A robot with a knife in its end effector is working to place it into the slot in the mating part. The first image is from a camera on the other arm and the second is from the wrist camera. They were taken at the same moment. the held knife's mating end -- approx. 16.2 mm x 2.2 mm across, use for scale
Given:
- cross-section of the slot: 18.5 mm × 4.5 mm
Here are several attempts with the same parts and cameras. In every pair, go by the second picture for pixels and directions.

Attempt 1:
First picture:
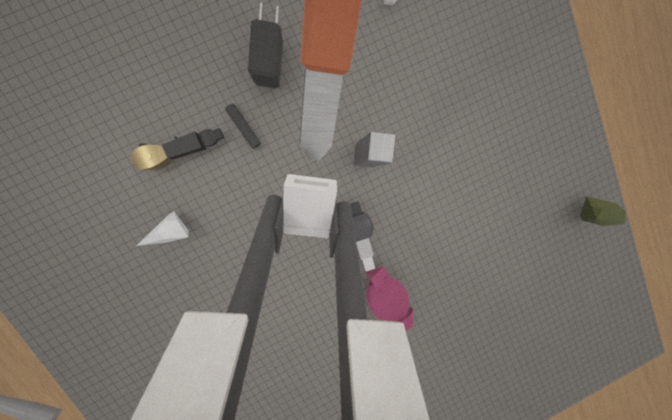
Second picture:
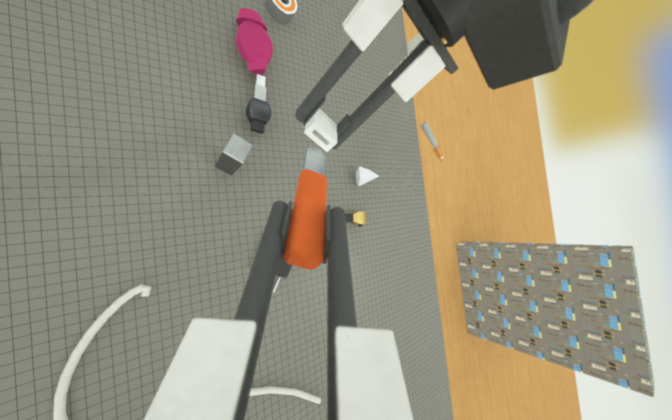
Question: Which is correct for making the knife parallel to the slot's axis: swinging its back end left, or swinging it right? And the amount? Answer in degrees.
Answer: 0 degrees
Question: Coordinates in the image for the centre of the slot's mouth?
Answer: (320, 137)
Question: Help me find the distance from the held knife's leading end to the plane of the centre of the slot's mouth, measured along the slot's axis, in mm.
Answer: 11.1 mm

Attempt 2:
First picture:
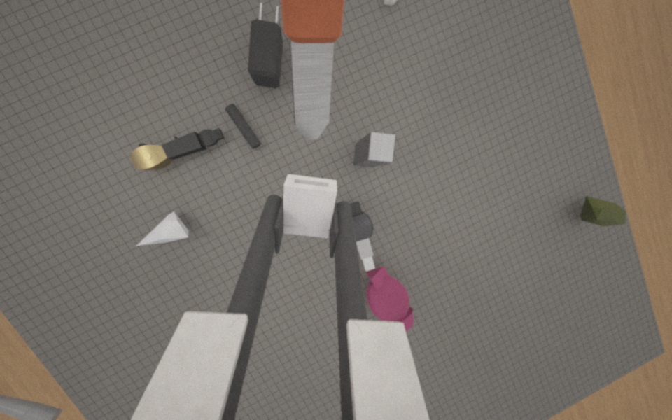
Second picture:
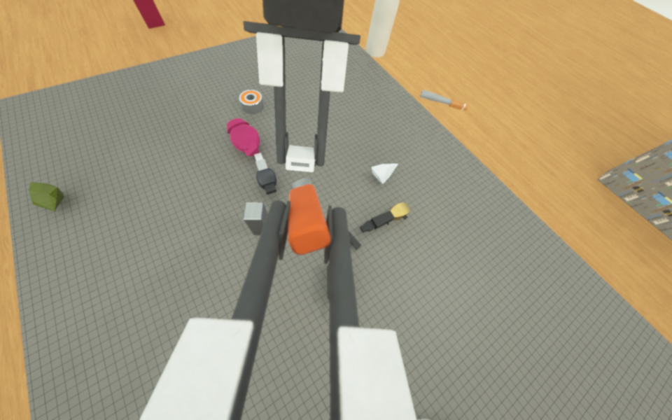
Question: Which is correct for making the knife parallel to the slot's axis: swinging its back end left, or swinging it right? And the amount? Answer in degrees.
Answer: left, 3 degrees
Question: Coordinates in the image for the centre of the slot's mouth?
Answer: (300, 164)
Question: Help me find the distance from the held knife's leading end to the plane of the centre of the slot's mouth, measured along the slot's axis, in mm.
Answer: 22.1 mm

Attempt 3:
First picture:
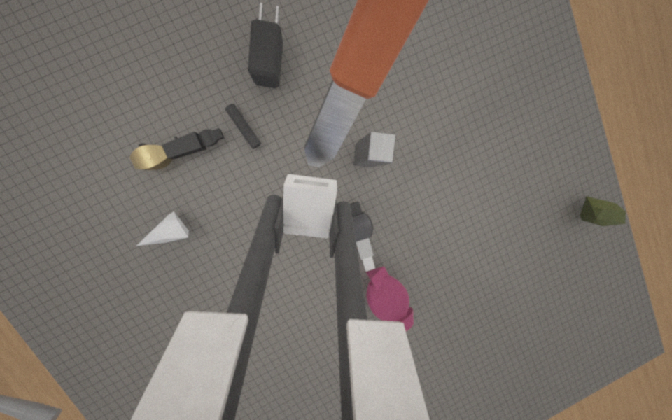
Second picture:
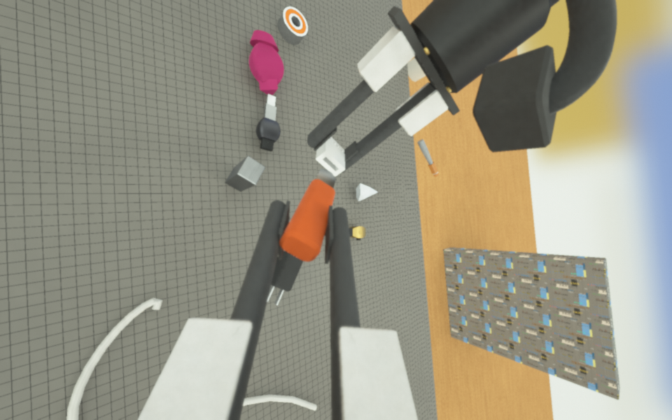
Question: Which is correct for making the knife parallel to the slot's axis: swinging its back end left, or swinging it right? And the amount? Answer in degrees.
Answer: right, 7 degrees
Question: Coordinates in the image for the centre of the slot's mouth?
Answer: (330, 164)
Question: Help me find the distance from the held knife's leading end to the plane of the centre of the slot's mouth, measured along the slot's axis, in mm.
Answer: 9.3 mm
